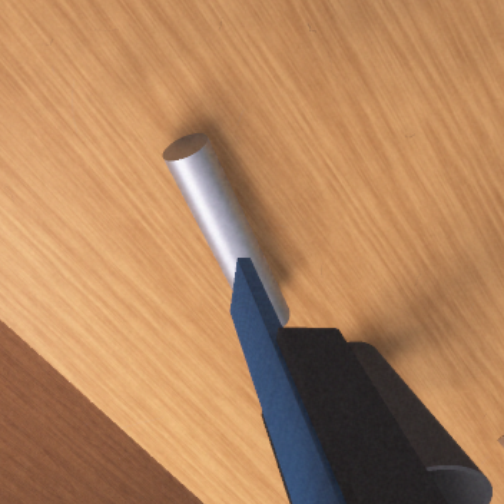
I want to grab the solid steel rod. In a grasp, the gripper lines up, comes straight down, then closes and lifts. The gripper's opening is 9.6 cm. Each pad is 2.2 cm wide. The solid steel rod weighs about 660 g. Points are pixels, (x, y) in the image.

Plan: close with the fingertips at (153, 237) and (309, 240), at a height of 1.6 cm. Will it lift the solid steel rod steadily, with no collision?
No.
